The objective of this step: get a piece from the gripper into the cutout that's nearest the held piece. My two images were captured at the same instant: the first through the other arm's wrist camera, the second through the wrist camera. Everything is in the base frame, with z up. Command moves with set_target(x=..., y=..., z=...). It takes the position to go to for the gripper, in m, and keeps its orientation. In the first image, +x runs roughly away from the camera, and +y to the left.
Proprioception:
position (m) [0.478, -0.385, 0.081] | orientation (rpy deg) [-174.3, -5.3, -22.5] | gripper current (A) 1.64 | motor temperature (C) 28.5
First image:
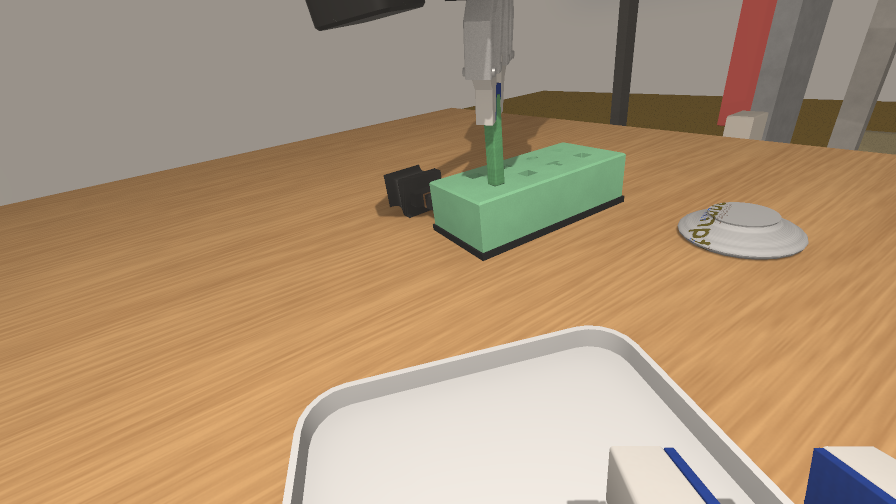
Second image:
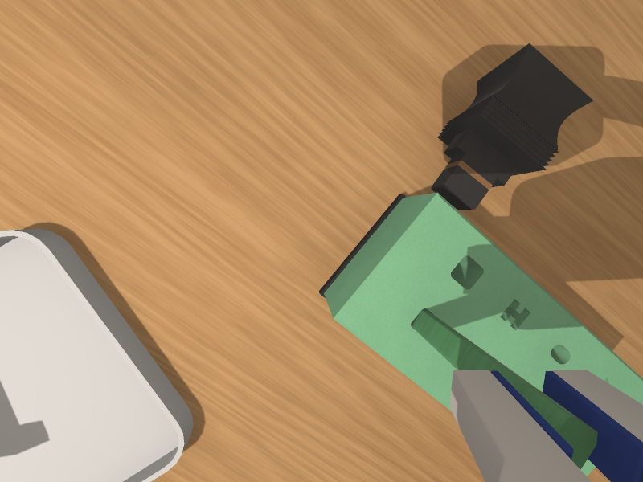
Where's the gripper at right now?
[0.478, -0.385, 0.081]
